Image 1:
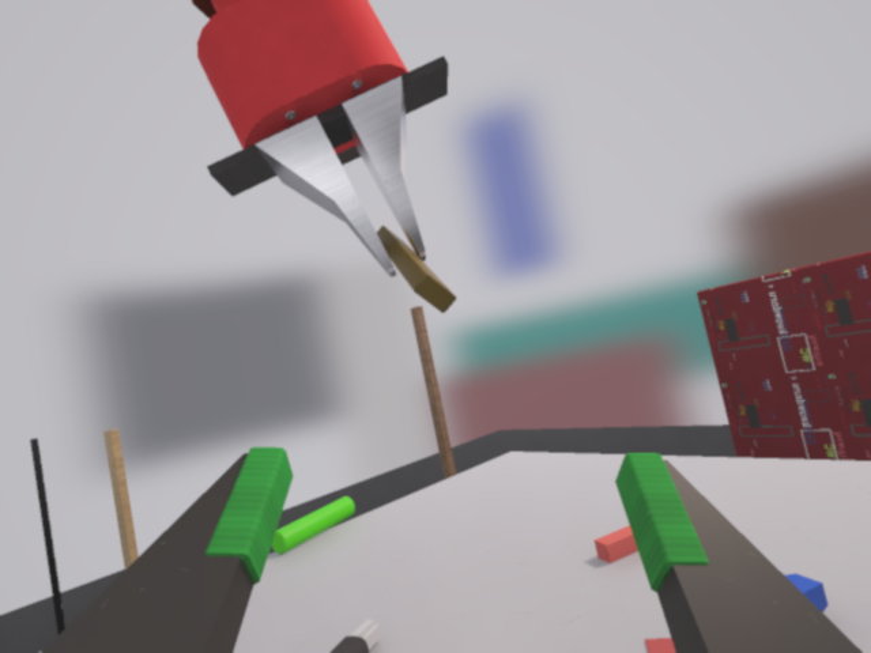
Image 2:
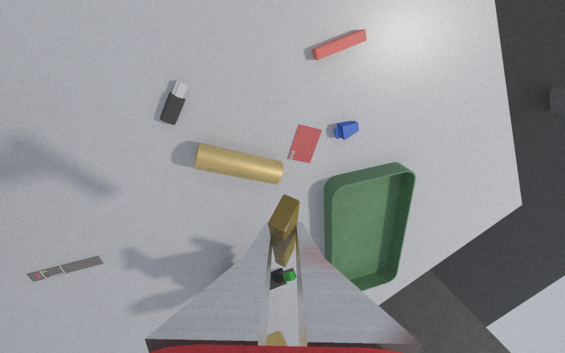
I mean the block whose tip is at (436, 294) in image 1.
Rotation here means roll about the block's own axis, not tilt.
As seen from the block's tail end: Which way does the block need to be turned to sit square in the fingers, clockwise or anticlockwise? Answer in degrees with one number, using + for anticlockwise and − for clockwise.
+25
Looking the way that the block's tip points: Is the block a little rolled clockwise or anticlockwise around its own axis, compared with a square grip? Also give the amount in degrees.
Clockwise, 25 degrees
